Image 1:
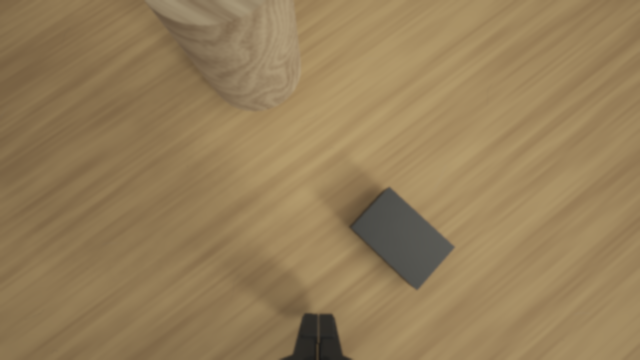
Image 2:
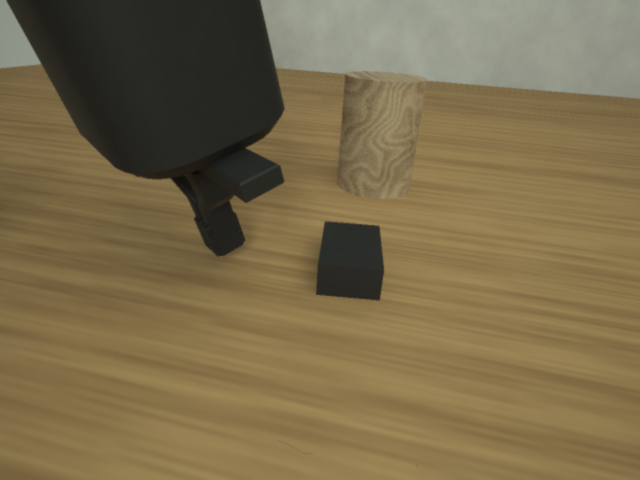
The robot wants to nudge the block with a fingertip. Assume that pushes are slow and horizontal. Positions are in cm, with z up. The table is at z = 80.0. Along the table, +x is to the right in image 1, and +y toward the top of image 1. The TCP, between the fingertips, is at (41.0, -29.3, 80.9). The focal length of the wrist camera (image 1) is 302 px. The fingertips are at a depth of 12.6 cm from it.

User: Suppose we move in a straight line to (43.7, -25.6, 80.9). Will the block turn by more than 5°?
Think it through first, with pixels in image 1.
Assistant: The push goes from (318, 327) to (379, 238).
In image 1, it goes mostly up.
The center of mass is at (398, 236).
The push's line passes left of the center of mass.
Pushing up, left of the center of mass, turns it clockwise.
Answer: Yes

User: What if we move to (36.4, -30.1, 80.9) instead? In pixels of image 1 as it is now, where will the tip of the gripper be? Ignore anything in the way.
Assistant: (207, 347)

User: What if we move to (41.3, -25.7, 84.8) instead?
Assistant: (327, 249)

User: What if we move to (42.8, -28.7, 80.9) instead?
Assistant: (360, 314)
